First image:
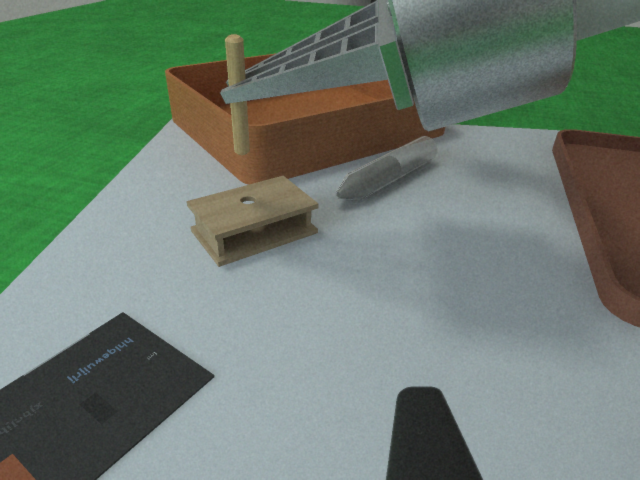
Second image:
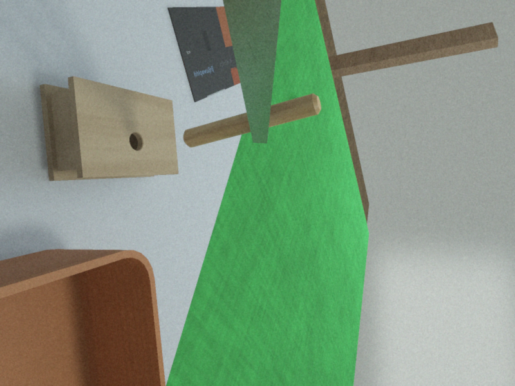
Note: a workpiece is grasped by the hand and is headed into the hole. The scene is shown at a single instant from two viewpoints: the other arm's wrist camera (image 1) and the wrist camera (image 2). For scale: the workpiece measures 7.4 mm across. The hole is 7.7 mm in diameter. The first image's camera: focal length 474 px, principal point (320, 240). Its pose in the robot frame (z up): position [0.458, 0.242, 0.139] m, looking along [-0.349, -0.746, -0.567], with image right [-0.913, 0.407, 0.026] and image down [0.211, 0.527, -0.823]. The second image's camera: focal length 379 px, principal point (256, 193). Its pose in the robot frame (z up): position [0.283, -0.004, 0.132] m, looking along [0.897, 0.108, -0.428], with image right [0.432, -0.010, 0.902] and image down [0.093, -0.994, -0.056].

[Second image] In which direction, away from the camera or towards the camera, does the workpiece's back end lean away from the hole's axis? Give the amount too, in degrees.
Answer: Away, 4 degrees

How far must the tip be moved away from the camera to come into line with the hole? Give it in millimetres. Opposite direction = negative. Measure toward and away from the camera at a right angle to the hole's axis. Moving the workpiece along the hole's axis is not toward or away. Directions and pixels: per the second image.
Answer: 0

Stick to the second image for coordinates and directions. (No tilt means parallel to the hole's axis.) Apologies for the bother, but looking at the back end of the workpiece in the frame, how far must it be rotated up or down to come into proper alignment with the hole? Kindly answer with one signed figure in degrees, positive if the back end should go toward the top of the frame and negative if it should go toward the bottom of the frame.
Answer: -6°

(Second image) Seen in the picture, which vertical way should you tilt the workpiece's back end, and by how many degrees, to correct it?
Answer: Down, 6°
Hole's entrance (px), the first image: (248, 199)
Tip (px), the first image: (242, 152)
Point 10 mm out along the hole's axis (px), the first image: (247, 182)
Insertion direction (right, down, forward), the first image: [-0.03, 0.82, 0.57]
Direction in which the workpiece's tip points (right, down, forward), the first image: [-0.05, 0.74, 0.67]
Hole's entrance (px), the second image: (136, 141)
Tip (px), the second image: (186, 139)
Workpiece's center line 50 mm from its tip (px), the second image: (307, 106)
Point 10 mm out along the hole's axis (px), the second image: (155, 138)
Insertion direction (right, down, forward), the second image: [-0.90, 0.06, 0.43]
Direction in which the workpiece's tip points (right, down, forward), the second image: [-0.91, 0.17, 0.38]
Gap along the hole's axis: 25 mm
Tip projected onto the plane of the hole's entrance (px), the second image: (137, 146)
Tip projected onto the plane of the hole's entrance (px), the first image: (245, 198)
